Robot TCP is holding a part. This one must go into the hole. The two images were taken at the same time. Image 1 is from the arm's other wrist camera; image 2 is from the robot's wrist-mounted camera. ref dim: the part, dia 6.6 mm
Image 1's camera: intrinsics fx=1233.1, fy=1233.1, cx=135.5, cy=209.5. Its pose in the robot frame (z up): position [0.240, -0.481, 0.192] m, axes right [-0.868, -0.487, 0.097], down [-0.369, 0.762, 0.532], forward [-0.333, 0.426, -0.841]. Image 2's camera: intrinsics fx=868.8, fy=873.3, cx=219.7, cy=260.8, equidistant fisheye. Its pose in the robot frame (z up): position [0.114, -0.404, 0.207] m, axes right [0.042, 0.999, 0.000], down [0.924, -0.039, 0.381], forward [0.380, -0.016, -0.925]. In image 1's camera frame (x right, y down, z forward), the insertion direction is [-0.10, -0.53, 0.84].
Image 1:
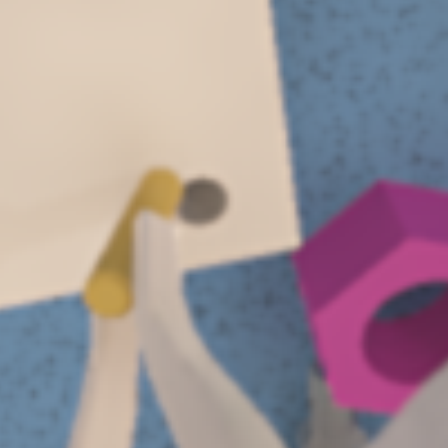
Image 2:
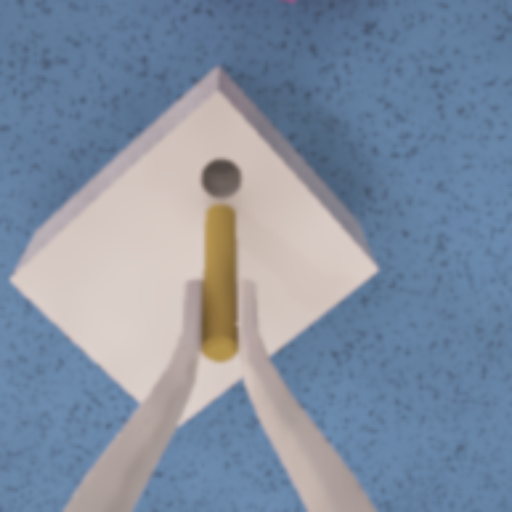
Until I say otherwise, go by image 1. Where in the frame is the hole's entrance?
(200, 202)

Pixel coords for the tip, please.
(162, 185)

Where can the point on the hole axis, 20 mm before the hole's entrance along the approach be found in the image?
(220, 276)

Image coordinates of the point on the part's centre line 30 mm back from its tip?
(123, 265)

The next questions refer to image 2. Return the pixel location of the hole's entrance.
(221, 178)

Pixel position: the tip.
(220, 213)

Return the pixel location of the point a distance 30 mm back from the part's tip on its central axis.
(220, 314)

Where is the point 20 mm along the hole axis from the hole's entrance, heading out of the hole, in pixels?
(221, 209)

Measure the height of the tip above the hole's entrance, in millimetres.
1 mm

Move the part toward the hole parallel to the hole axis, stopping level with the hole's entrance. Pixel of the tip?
(220, 211)

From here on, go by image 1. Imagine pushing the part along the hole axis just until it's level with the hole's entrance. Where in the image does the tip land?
(161, 182)

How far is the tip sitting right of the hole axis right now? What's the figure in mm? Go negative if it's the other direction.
-5

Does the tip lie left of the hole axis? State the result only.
Yes

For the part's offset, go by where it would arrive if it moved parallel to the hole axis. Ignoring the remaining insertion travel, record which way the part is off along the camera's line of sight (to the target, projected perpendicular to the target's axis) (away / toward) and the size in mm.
Toward, 5 mm

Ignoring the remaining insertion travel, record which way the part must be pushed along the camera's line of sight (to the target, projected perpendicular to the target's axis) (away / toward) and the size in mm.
Away, 5 mm

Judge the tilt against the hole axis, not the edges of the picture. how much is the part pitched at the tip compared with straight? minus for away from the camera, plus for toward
-14°

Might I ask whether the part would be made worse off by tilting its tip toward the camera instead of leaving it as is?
No
